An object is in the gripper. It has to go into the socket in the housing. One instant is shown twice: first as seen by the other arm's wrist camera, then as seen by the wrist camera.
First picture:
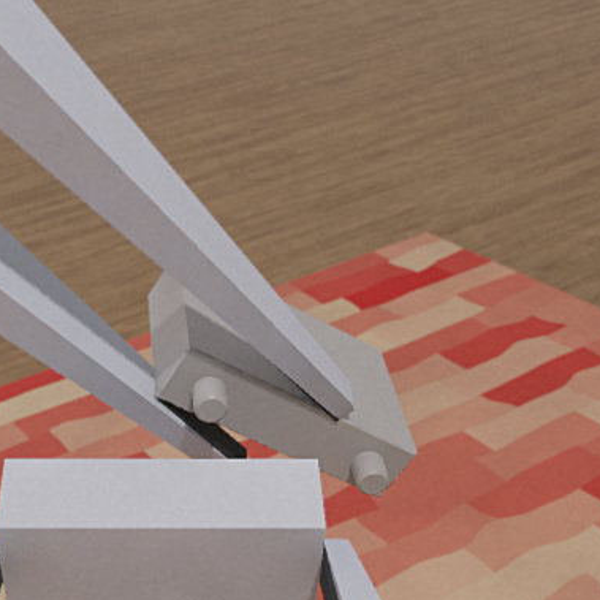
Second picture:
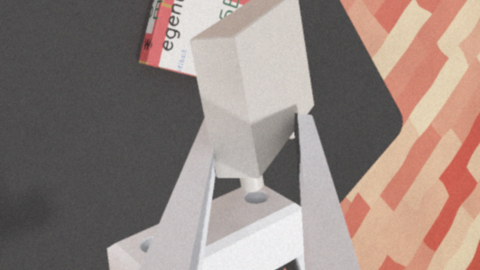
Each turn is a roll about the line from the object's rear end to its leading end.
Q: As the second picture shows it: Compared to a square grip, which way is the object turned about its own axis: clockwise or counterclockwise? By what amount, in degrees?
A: Clockwise, 19 degrees
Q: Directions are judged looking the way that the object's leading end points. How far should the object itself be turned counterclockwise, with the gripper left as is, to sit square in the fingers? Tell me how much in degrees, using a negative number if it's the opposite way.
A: 19
